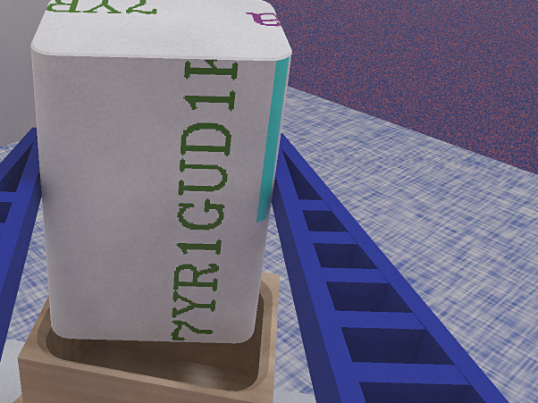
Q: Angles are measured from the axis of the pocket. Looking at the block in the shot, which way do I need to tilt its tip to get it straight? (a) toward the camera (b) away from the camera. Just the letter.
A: a
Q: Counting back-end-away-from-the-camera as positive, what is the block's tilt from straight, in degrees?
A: -3 degrees
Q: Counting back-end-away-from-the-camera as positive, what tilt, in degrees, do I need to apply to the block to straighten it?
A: 3 degrees
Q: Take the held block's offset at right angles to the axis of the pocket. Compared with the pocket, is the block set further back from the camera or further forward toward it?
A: Further back
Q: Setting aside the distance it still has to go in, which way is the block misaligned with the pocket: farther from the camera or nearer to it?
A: Farther
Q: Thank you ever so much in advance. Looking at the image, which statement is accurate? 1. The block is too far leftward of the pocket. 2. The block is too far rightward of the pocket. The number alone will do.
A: 1
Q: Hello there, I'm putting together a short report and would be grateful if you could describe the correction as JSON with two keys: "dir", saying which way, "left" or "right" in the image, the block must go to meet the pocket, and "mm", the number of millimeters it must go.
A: {"dir": "right", "mm": 1.5}
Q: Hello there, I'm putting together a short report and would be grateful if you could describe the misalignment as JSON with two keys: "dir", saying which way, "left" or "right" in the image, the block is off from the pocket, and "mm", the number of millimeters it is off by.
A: {"dir": "left", "mm": 1.5}
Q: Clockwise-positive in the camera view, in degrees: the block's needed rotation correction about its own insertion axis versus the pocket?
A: 12°
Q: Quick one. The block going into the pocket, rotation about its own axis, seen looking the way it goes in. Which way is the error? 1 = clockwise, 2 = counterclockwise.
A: 2
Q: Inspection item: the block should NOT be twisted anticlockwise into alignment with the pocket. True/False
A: True
